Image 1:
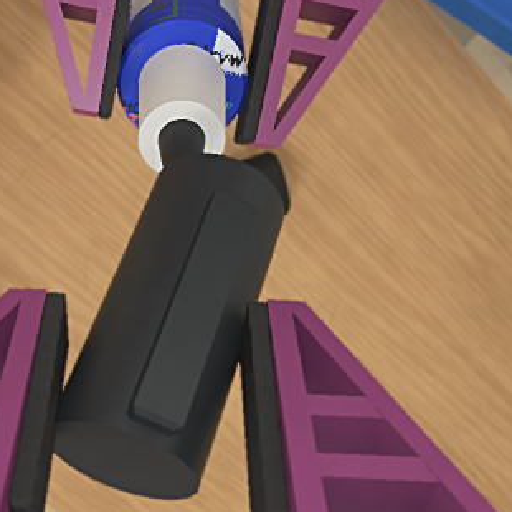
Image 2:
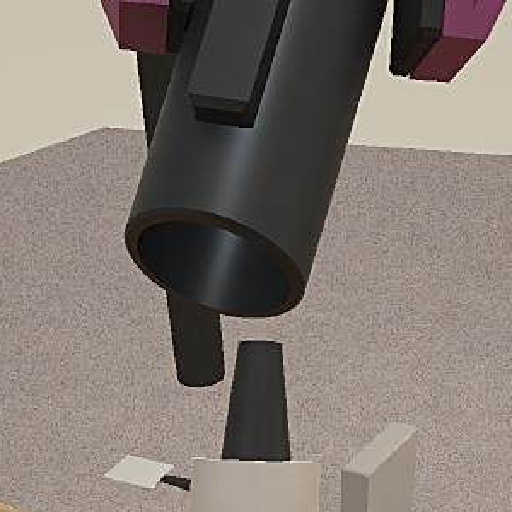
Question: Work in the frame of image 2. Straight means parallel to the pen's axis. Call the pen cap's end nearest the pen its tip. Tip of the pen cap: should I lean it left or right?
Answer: Right.
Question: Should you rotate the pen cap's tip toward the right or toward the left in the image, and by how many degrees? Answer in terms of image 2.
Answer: Toward the right, 14°
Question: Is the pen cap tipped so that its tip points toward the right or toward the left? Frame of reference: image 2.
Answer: Its tip points toward the left.
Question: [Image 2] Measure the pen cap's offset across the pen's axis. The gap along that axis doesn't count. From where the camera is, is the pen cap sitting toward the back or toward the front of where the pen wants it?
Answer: front
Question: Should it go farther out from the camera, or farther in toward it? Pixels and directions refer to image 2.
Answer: Farther out from the camera, 2 mm.
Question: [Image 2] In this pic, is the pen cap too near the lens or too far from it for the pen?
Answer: Too near
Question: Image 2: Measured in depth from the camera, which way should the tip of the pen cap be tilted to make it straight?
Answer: Away from the camera
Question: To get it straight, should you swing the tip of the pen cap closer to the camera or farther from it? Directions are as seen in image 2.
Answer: farther
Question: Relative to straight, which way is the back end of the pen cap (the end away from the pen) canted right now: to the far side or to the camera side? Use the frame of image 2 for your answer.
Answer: Far side
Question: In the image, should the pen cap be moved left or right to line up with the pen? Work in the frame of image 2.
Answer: Right
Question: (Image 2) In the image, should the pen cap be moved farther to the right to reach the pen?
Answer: Yes
